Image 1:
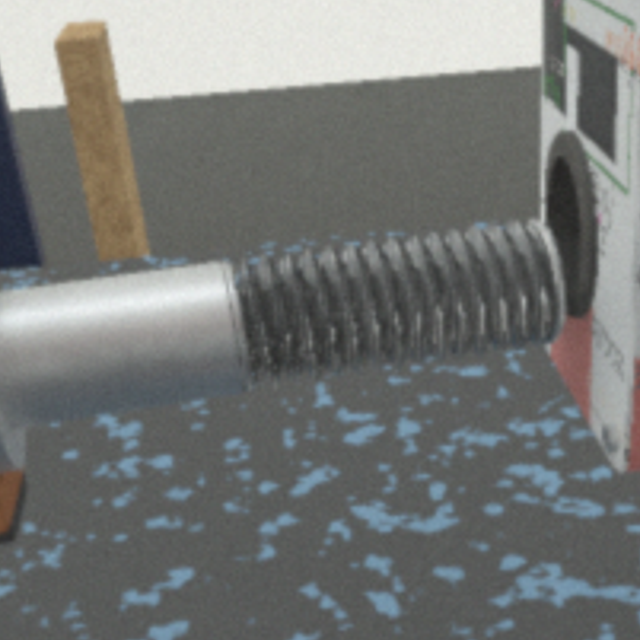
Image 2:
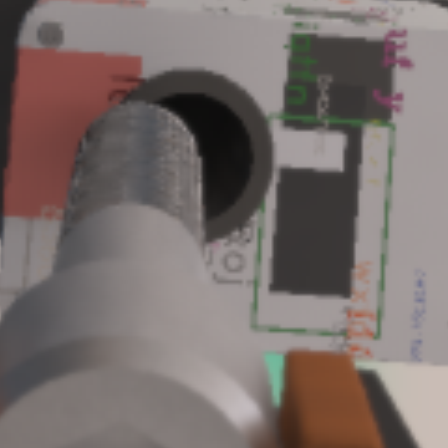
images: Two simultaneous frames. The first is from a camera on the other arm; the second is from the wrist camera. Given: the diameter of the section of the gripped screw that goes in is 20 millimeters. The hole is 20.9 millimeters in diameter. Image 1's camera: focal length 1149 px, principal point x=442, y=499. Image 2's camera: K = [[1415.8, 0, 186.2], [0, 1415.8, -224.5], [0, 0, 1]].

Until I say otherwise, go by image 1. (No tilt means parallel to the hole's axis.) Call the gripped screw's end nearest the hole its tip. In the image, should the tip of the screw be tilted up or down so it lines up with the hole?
down
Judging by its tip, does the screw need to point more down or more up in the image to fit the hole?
down
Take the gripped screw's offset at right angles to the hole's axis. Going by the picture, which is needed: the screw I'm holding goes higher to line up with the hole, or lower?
higher
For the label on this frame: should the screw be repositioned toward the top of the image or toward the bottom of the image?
Top
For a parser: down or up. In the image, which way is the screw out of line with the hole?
down
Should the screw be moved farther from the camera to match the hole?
No
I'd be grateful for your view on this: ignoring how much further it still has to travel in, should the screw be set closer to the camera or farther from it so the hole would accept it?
closer
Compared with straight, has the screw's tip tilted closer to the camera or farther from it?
Farther from the camera.
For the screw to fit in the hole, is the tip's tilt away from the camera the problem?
Yes
